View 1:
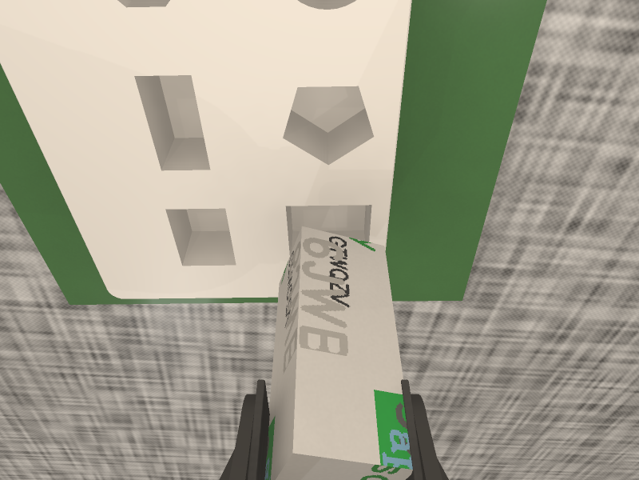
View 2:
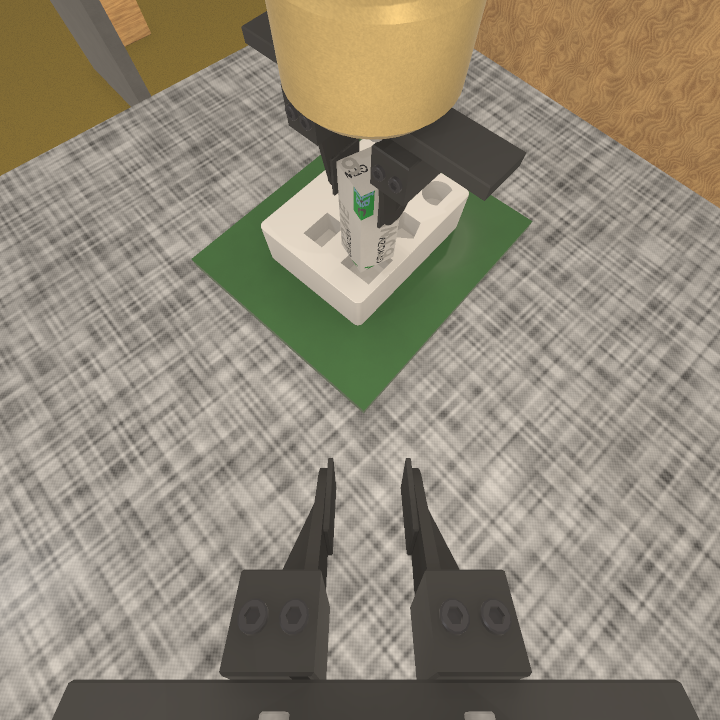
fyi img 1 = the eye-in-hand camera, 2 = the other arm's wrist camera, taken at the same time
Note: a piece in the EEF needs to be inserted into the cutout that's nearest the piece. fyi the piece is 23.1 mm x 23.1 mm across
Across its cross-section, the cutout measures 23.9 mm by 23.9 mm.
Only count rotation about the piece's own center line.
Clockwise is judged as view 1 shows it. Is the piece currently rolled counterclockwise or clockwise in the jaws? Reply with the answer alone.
Clockwise
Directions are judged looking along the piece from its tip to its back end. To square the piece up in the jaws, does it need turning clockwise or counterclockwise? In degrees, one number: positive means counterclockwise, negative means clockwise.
-18
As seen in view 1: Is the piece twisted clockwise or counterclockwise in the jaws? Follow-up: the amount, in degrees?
18 degrees clockwise
